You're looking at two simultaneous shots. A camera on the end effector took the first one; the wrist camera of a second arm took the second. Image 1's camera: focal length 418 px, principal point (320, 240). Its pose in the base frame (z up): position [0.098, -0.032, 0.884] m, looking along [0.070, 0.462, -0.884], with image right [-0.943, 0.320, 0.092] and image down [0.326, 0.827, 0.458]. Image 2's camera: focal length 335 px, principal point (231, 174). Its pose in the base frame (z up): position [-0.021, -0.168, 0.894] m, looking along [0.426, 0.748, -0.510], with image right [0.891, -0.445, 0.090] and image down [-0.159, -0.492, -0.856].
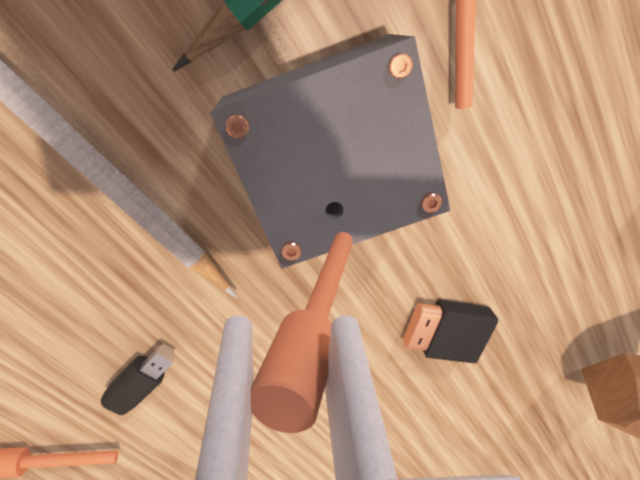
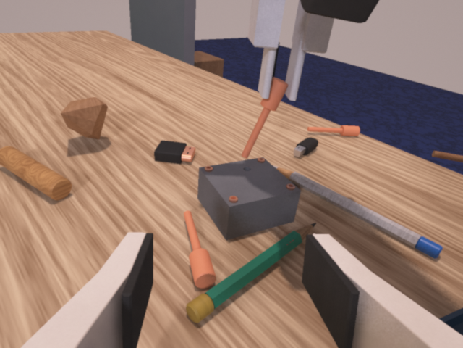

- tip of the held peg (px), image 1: (343, 240)
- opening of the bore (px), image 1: (334, 210)
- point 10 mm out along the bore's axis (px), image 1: (338, 224)
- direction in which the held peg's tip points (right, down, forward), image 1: [0.22, -0.46, 0.86]
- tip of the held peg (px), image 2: (244, 156)
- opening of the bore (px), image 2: (247, 169)
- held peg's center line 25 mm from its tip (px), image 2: (258, 127)
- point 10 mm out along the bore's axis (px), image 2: (248, 157)
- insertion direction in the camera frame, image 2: [-0.09, 0.86, 0.51]
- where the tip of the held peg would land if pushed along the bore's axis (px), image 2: (243, 164)
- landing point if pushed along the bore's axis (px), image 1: (340, 229)
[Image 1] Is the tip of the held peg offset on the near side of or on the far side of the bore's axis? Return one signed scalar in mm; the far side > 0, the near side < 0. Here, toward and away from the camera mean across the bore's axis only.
7
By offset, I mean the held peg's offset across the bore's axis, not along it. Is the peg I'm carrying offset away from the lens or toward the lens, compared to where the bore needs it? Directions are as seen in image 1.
It's offset away from the lens.
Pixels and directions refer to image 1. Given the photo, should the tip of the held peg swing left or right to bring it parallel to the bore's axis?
left
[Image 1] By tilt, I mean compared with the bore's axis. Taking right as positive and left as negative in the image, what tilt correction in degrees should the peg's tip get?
-18°
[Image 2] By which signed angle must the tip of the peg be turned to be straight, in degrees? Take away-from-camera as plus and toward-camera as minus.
+5°
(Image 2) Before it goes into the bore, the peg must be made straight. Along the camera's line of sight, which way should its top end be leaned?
Toward the camera
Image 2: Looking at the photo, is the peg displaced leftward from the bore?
Yes
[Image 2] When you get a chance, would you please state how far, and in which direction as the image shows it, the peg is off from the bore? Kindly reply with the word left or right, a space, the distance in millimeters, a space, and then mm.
left 3 mm
